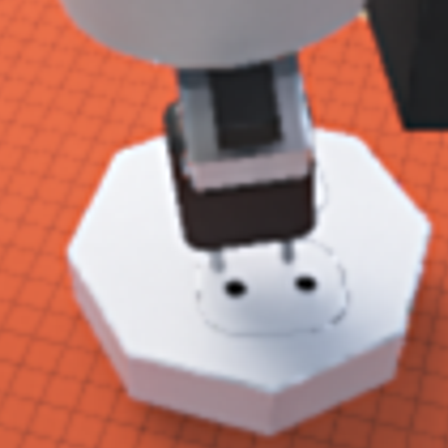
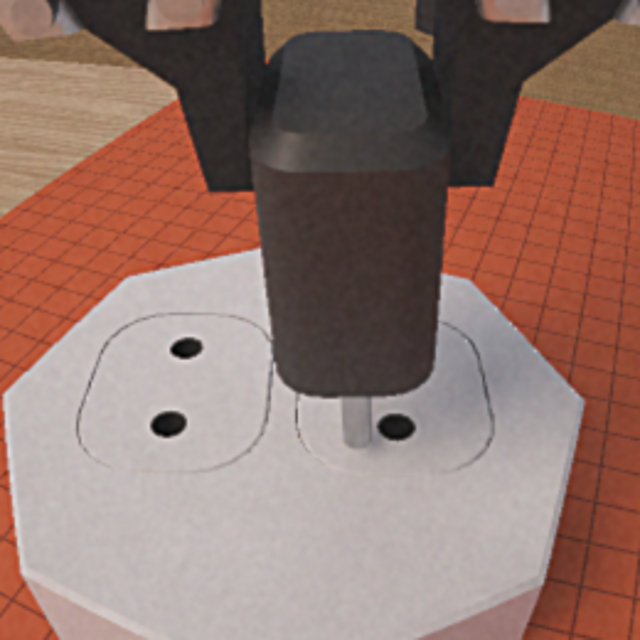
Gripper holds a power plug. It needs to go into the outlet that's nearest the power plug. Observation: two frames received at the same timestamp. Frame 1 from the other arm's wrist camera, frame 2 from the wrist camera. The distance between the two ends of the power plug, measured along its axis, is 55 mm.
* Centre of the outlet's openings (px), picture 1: [270, 286]
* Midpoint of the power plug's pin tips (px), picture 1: [252, 263]
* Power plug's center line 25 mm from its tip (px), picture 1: [245, 199]
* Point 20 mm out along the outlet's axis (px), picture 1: [273, 237]
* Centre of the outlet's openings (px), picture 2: [392, 386]
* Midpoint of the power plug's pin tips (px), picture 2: [355, 393]
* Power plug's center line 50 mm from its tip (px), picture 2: [349, 109]
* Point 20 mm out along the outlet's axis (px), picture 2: [399, 288]
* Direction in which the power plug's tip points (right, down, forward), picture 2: [-0.01, 0.76, 0.65]
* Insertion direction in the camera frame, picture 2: [-0.04, 0.81, 0.58]
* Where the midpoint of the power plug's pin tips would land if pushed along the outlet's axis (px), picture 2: [355, 403]
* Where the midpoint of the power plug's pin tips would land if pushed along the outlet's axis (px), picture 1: [252, 268]
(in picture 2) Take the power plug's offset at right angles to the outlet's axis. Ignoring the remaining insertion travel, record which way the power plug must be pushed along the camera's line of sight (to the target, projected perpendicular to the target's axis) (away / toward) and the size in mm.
Away, 4.6 mm
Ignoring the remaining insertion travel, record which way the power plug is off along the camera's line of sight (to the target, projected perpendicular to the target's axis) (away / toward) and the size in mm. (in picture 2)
Toward, 4.6 mm
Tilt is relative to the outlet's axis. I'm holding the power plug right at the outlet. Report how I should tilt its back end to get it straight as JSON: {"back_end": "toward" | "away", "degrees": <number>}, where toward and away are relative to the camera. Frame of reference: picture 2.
{"back_end": "away", "degrees": 5.5}
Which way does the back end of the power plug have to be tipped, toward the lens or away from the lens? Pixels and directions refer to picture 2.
Away from the lens
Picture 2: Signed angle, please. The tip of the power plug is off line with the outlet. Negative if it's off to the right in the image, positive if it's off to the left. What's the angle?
-1.9°
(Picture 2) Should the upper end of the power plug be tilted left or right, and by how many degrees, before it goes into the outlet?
Right, 1.9 degrees
